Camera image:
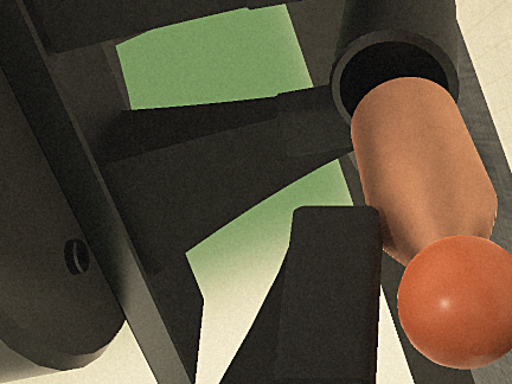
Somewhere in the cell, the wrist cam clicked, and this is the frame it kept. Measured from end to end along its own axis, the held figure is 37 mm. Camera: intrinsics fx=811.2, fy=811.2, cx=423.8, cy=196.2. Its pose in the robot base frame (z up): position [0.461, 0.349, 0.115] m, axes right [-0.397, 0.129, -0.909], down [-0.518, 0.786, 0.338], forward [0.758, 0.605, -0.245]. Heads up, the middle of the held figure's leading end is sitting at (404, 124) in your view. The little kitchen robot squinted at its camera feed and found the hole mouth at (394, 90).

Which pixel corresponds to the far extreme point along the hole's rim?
(391, 136)
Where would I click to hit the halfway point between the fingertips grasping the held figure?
(447, 223)
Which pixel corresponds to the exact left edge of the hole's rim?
(339, 86)
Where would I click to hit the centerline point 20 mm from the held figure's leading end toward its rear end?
(438, 226)
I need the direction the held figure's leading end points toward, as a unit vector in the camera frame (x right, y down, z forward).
[-0.18, -0.57, 0.80]
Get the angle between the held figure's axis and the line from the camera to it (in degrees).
32
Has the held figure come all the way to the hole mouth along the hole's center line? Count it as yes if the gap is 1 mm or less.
no
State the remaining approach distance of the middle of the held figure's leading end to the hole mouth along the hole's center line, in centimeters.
0.95 cm
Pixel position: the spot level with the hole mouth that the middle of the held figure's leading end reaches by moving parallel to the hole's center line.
(407, 83)
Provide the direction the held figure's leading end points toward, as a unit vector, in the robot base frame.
[0.98, 0.01, -0.22]
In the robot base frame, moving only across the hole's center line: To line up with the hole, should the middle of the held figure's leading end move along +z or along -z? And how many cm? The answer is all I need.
0.17 cm +z
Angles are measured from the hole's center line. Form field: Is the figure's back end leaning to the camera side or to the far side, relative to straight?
The back end leans 3° to the camera side.
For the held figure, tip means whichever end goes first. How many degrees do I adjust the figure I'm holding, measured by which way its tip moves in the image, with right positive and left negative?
11°
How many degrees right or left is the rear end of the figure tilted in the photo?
11° right.
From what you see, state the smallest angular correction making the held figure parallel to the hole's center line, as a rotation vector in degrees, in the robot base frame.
[0, 12, -1]
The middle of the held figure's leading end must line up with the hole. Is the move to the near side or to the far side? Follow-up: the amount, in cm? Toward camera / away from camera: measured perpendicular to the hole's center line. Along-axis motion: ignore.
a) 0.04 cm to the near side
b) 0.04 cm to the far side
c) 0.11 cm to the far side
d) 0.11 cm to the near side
c
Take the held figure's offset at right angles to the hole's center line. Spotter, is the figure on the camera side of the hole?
Yes
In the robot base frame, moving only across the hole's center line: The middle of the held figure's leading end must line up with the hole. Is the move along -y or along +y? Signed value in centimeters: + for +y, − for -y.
0.08
